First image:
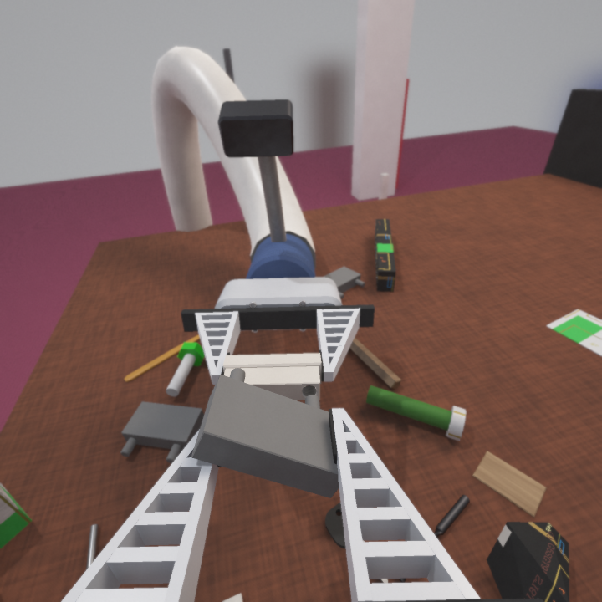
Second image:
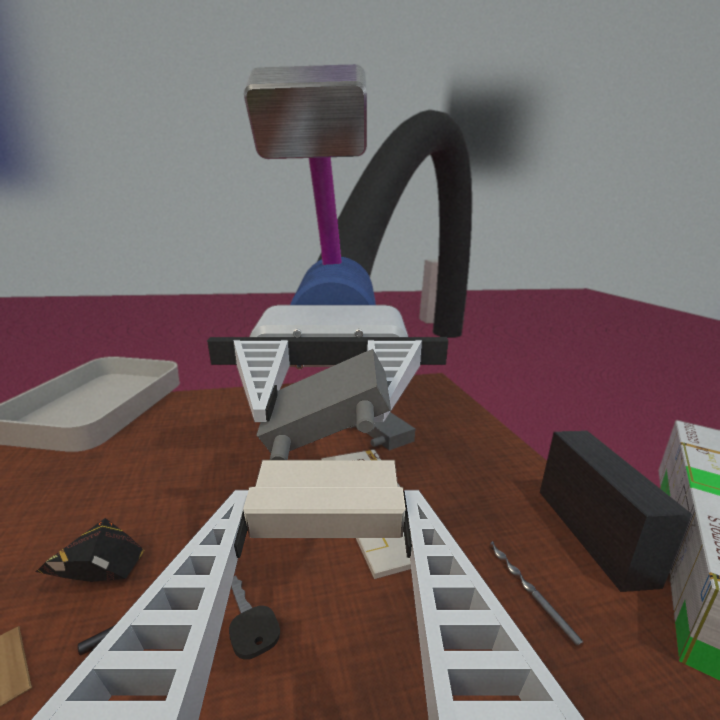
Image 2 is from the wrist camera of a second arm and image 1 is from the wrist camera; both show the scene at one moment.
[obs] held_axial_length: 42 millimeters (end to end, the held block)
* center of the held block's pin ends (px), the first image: [276, 386]
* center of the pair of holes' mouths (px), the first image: [271, 392]
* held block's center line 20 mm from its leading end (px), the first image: [274, 419]
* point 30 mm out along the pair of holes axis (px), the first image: [266, 442]
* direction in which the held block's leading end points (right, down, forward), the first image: [-0.02, -0.43, 0.90]
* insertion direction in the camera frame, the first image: [0.00, -0.41, 0.91]
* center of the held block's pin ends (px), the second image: [320, 444]
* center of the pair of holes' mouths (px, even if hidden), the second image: [329, 470]
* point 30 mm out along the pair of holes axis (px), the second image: [332, 418]
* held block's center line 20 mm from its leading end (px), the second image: [323, 412]
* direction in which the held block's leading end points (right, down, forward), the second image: [0.01, 0.49, -0.87]
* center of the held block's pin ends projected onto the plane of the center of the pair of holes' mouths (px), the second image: [319, 454]
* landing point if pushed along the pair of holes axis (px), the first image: [276, 379]
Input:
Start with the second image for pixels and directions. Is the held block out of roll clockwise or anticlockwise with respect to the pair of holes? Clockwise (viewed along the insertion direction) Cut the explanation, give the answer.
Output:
clockwise
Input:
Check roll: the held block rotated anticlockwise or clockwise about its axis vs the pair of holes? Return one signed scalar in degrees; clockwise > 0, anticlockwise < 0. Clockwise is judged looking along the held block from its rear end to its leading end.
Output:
27
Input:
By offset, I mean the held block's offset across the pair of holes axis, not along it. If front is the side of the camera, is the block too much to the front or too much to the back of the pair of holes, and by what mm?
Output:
Too much to the front, 7.5 mm.
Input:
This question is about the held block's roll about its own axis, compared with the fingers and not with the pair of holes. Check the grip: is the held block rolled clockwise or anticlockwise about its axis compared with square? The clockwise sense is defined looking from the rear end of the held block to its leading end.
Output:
clockwise
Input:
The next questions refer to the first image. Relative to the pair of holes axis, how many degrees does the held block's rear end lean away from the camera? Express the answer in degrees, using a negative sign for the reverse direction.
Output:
1
